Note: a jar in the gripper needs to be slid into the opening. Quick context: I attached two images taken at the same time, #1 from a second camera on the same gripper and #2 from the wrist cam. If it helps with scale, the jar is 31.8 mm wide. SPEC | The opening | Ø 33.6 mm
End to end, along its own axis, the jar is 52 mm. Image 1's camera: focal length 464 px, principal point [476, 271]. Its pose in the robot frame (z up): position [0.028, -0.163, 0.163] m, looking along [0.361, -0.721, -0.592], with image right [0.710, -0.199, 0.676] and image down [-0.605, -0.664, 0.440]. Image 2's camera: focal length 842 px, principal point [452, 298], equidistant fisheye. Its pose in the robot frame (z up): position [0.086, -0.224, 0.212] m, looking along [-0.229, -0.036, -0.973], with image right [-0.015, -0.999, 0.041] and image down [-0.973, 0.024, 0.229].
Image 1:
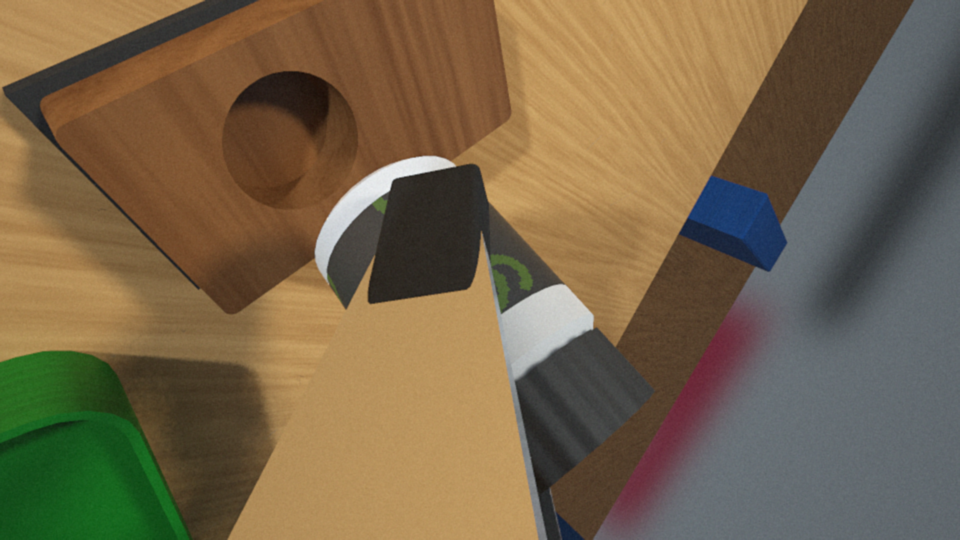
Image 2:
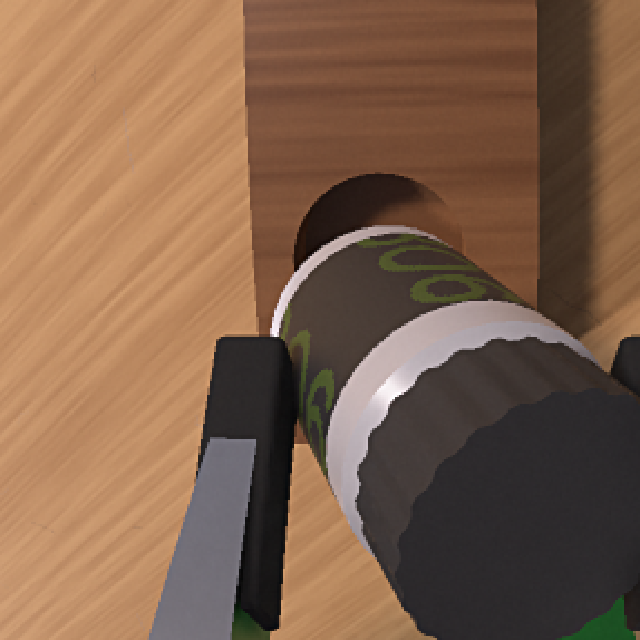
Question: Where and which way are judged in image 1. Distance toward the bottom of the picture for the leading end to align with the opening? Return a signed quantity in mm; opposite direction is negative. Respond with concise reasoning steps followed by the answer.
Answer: Leading end at [389, 218], opening at [296, 144]
Gap along the axis ≈ 42.1 mm
Pushed straight in, it lands at [291, 153]
Its miss has a component of 7.1 px toward the bottom of the picture
Scale that way ≈ 4.06 px/mm
Offset = 7.1 / 4.06 = 1.7 mm
So: -1.7
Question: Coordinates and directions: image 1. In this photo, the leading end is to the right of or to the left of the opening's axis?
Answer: left
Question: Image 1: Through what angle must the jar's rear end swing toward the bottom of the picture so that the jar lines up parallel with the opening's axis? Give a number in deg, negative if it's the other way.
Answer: -21
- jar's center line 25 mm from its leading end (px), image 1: [467, 317]
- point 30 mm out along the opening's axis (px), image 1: [362, 185]
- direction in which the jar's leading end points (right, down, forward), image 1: [-0.60, -0.72, 0.35]
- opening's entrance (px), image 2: [379, 260]
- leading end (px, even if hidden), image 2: [376, 328]
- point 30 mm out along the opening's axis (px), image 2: [371, 295]
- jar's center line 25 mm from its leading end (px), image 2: [440, 405]
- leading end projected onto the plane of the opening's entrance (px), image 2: [386, 271]
